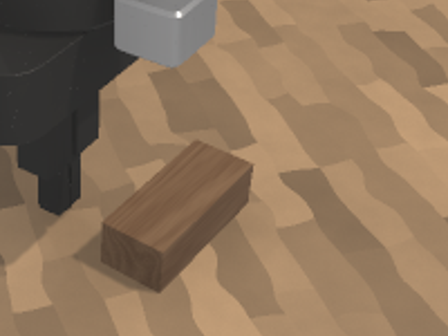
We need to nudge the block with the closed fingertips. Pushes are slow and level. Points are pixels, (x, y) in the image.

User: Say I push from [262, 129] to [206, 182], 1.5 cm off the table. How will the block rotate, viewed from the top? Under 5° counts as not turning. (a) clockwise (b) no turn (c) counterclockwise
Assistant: b
